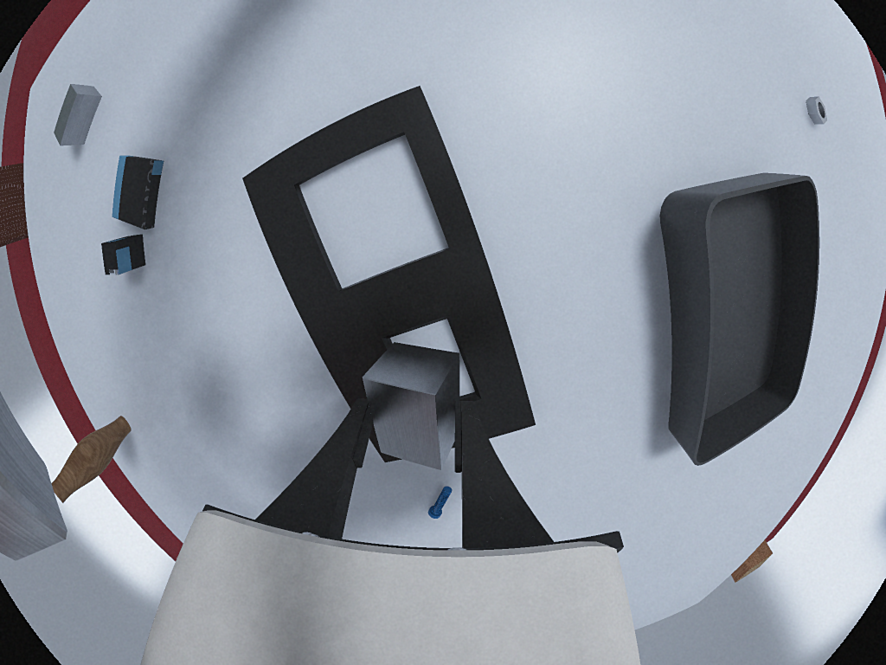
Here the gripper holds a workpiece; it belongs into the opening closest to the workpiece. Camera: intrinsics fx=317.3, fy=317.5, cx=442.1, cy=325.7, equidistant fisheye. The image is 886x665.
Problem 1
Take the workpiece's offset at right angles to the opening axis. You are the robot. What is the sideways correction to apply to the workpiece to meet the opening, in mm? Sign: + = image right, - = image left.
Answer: +0.9 mm

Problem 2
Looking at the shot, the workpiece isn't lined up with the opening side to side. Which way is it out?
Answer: Left

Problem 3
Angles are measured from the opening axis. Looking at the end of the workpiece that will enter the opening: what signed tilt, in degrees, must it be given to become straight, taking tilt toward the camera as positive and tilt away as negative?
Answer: -10°

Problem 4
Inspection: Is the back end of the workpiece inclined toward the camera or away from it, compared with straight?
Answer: The back end is inclined 10° away from the camera.

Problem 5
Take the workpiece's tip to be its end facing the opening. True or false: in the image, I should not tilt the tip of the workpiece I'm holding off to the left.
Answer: False

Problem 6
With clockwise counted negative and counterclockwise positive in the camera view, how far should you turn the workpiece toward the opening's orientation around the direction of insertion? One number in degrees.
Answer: +19°
